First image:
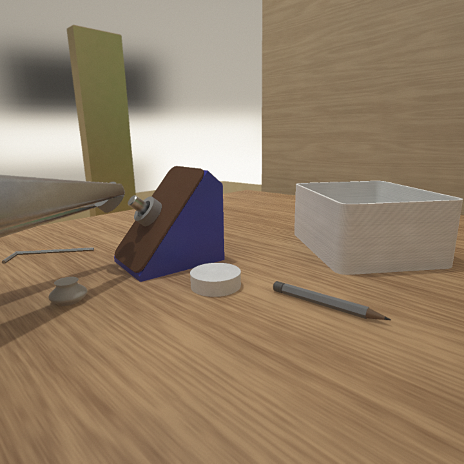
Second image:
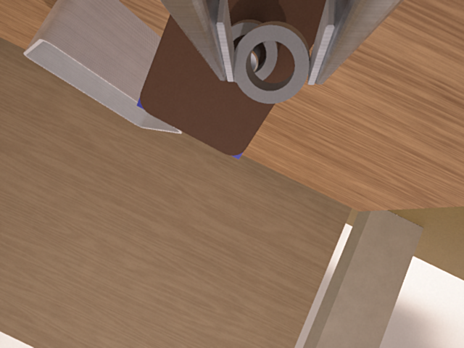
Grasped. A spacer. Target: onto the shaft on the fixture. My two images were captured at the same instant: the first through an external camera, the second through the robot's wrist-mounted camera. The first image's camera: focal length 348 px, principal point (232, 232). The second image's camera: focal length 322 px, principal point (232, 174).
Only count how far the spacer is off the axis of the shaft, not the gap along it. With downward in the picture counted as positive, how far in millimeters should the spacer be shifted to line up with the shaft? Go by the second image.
+4 mm

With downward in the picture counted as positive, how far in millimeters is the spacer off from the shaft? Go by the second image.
-4 mm

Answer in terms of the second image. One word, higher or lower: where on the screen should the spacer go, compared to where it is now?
lower

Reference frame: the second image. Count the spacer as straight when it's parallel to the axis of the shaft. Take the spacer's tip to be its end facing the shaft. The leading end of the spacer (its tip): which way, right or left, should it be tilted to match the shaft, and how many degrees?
Left, 6°

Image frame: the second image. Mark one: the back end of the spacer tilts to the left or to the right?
left

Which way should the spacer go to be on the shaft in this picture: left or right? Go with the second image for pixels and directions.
left
